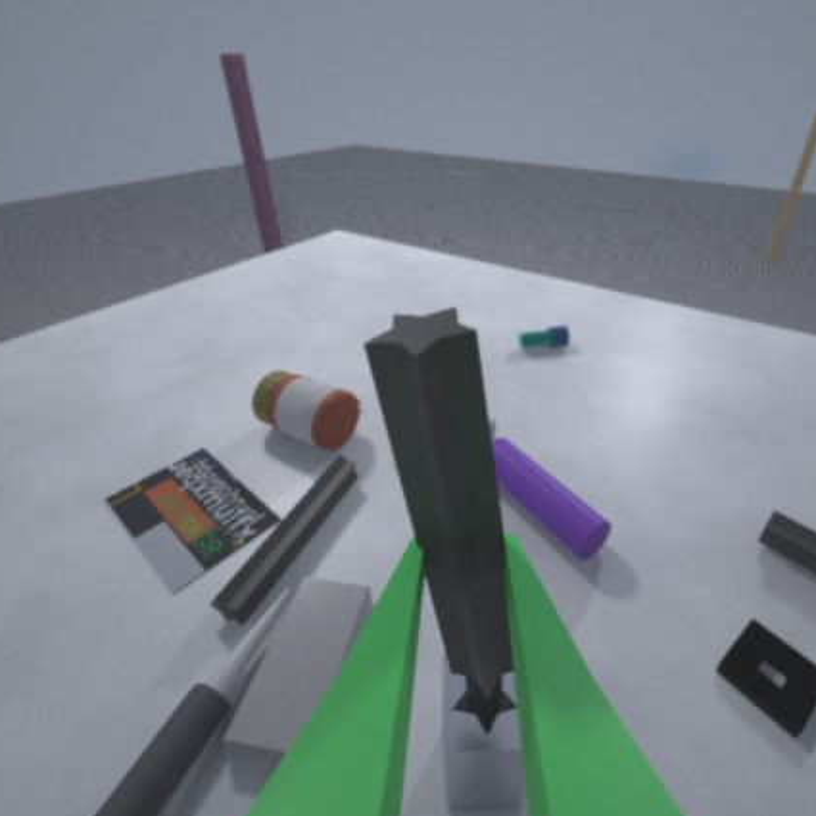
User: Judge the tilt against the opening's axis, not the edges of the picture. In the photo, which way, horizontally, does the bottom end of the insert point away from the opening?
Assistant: Right

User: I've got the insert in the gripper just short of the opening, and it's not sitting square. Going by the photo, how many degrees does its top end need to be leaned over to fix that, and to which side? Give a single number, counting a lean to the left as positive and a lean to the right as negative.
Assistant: -8°

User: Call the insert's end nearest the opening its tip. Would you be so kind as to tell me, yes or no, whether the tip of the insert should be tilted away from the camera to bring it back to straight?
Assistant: Yes

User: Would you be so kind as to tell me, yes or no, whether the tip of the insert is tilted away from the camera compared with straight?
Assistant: No

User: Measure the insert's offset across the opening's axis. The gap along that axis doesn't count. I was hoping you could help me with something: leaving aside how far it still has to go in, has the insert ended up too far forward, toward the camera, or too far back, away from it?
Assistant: forward

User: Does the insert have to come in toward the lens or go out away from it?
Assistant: out
